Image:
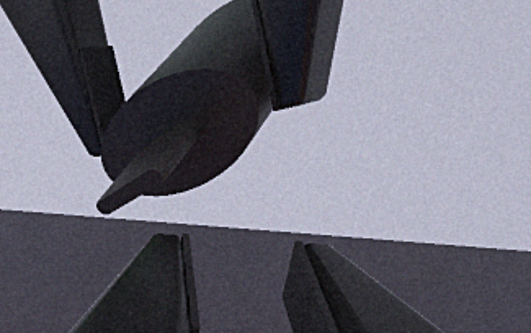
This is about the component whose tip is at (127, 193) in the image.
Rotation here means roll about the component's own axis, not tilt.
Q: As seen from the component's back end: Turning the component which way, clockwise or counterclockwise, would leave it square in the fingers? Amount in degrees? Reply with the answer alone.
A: 16° counterclockwise
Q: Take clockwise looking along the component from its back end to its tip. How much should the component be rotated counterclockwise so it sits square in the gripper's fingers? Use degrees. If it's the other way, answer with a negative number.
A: +16
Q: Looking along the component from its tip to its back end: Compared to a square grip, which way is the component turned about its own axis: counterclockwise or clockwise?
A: counterclockwise
